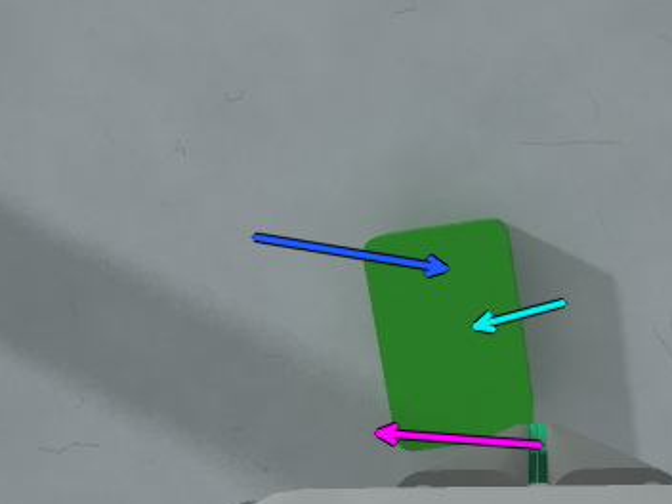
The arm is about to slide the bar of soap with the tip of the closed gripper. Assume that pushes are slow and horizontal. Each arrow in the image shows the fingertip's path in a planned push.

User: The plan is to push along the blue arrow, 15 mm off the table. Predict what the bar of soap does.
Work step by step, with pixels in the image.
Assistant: The push goes from [255, 237] to [444, 268].
In the image, it goes mostly right.
The center of mass is at [453, 332].
The push's line passes above the center of mass.
Pushing right, above the center of mass, turns it clockwise.
Answer: It slides, and turns clockwise by about 30° (seen from above).
